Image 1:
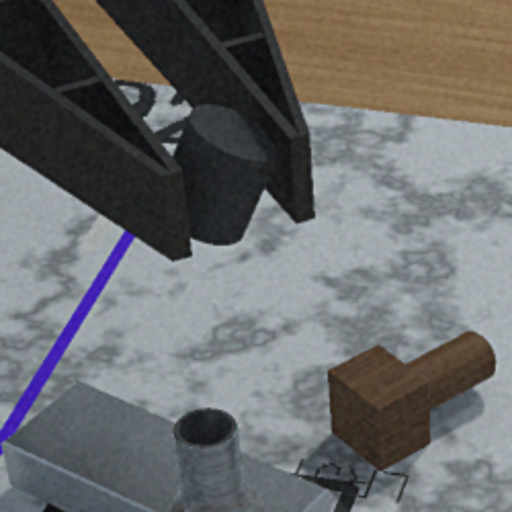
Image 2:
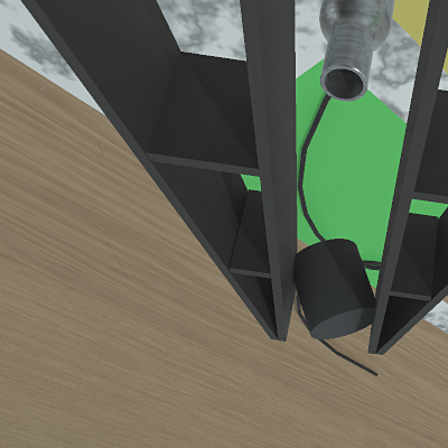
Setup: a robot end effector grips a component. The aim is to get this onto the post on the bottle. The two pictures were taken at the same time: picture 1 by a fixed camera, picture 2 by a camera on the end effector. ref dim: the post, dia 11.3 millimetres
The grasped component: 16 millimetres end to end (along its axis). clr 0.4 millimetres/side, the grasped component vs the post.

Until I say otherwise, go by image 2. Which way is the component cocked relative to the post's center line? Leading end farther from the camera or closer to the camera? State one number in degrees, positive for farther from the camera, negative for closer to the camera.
-5

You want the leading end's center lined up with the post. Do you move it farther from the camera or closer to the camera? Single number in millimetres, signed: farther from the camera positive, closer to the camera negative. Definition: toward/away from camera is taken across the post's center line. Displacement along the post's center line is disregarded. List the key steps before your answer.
Image 2: leading end at (322, 255), post at (343, 84)
Image 1: leading end at (199, 218), post at (205, 427)
Let g be the gap along the axis, d the offset away from image 2's camera, and s the offset to the right in image 2
s ≈ 2.2 mm
In image 2 it looks 34.5 mm out along the axis: 0.7 g + 0.71 d - 0.01 s = 34.5
In image 1 it looks 32.7 mm out along the axis: 0.77 g - 0.62 d + 0.16 s = 32.7
Solving: g = 45.2 mm, d = 4.0 mm
So: -4.0

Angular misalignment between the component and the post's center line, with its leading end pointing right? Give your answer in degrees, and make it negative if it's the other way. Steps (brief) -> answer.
Leading end at (322, 255)
10 mm back along its center line: (336, 298)
If it were straight, that would be at (315, 297)
The difference has a component of 21.2 px right
At about 4.88 px/mm, that's 21.2 / 4.88 = 4.3 mm
Its rear end leans asin(4.3 / 10) = 25° that way, so its leading end points left
So: -25

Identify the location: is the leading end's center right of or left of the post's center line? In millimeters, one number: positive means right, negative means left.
2.2
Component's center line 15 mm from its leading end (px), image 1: (233, 138)
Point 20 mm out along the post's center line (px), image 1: (193, 336)
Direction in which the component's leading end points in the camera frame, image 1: [-0.42, 0.71, 0.56]
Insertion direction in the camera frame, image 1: [0.01, 0.71, 0.71]
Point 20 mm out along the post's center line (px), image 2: (331, 149)
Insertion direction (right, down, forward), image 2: [0.12, -0.88, 0.46]
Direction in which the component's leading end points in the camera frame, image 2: [-0.31, -0.90, 0.31]
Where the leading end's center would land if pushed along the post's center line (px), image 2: (350, 98)
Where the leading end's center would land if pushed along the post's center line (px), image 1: (224, 437)

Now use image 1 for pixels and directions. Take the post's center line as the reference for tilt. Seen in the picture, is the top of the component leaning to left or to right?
right

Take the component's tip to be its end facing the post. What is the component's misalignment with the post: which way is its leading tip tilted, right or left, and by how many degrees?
Left, 26 degrees

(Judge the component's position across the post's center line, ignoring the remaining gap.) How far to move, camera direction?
3.3 mm away from the camera.

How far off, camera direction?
3.3 mm too close to the camera.
